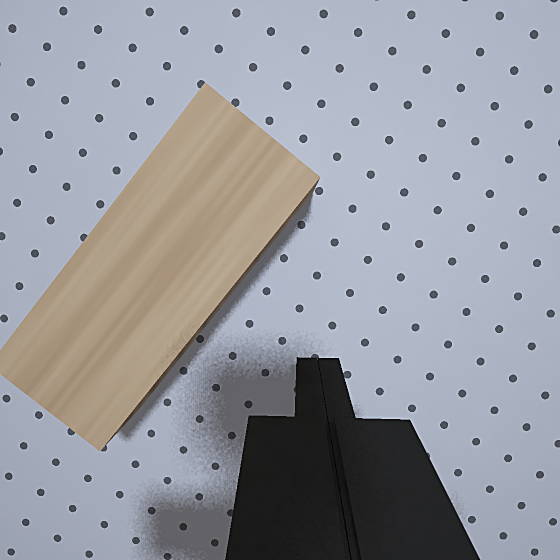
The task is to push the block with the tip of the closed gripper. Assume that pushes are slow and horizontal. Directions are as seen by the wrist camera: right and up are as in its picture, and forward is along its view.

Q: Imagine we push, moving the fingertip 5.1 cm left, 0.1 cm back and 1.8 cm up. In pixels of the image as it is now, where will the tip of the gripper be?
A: [146, 330]

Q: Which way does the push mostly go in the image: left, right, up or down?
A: left

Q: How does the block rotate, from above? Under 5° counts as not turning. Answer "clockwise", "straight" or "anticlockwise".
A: clockwise
